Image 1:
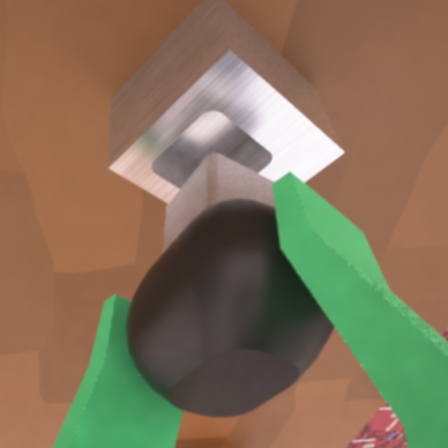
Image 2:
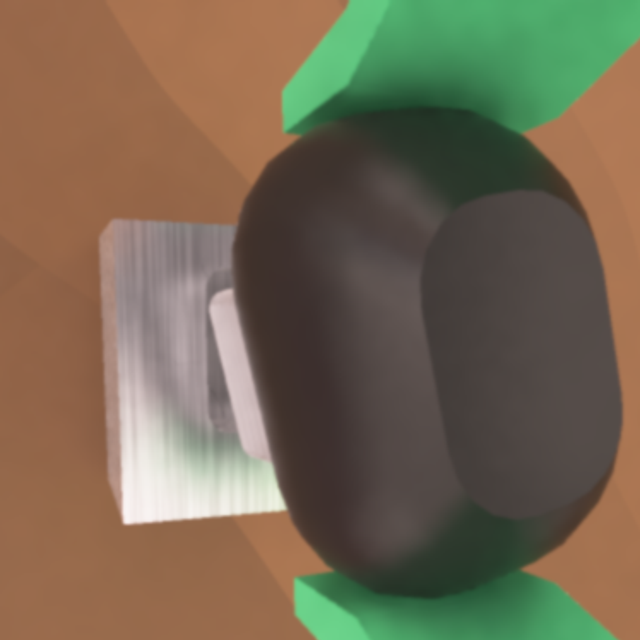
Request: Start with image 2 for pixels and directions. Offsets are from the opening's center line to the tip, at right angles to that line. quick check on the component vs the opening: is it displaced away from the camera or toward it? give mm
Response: toward the camera, 1.6 mm

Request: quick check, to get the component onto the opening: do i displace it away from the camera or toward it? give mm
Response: away from the camera, 1.6 mm

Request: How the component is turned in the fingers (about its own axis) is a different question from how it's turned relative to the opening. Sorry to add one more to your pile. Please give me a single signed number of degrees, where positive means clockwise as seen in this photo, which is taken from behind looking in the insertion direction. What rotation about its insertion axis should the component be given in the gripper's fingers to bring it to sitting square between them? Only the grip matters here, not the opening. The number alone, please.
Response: 12

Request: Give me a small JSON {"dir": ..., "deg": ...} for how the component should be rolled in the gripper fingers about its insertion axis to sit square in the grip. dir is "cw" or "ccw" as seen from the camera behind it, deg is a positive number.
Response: {"dir": "cw", "deg": 12}

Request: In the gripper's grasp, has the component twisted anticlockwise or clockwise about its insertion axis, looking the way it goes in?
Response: Anticlockwise

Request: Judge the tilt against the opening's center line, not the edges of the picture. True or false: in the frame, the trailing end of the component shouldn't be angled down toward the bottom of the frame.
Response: False

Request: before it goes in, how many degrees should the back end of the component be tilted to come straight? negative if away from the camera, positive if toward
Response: +4°

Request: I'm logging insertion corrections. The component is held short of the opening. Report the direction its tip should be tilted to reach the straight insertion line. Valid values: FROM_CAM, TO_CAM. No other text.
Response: FROM_CAM

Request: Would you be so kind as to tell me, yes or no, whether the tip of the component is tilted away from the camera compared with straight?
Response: No

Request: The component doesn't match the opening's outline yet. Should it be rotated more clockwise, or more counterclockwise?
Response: It should be rotated more clockwise.

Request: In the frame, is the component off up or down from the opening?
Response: down
